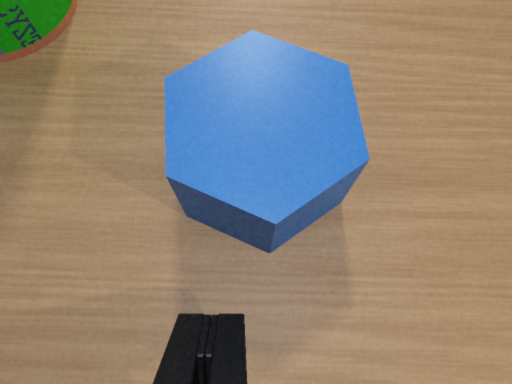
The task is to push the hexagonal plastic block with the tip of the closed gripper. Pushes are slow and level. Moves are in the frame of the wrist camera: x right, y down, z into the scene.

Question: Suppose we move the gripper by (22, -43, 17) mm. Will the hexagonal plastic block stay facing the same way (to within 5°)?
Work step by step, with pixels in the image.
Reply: The push goes from (211, 333) to (272, 206).
In the image, it goes mostly up.
The center of mass is at (261, 146). Projected to the push's height, it's at (260, 154).
The push's line passes right of the center of mass.
Pushing up, right of the center of mass, turns it counterclockwise.
Answer: No.
